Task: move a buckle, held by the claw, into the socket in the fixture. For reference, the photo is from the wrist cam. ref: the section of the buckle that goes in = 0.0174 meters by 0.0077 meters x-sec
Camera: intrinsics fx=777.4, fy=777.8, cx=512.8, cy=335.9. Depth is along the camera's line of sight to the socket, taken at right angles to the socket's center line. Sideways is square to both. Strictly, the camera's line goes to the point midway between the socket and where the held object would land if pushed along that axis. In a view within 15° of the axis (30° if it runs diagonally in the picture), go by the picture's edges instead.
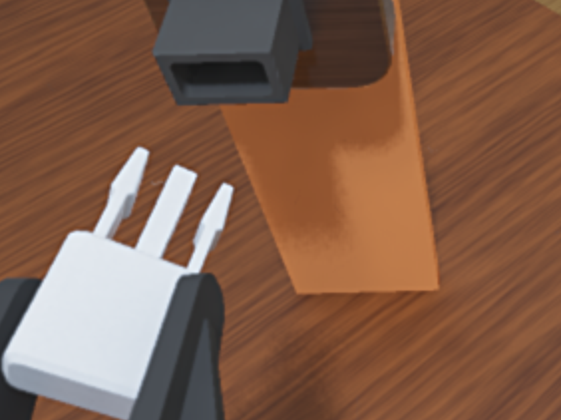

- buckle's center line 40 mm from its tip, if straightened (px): [123, 386]
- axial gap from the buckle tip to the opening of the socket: 30.6 mm
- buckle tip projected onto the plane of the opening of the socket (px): [215, 65]

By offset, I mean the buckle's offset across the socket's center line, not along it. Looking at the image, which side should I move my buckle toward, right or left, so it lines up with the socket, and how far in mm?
Right, 1.7 mm

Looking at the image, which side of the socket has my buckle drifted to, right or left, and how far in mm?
Left, 1.7 mm
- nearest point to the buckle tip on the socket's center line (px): [190, 194]
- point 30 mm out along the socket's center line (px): [190, 192]

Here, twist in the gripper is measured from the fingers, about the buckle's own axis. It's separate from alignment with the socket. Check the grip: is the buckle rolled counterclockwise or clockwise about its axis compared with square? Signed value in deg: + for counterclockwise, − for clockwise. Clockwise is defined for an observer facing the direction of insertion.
-31
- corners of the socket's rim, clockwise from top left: [167, 63], [262, 60], [273, 95], [183, 98]

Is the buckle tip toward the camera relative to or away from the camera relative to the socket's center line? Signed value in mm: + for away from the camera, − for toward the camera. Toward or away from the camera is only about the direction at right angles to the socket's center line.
-2.8

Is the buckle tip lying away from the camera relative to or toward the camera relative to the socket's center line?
toward
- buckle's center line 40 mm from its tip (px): [89, 384]
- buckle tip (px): [182, 181]
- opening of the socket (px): [221, 79]

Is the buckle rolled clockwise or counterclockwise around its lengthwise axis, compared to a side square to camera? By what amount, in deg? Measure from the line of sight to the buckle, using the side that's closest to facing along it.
counterclockwise, 4°

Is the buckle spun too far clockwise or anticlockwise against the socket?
clockwise

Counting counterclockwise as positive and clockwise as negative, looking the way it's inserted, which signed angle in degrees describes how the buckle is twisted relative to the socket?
-31°
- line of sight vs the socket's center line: 42°

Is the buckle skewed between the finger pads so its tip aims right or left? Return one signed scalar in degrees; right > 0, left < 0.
+7
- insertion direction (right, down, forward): [-0.02, -0.84, 0.55]
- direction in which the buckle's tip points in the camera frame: [0.10, -0.83, 0.55]
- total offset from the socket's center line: 3.3 mm
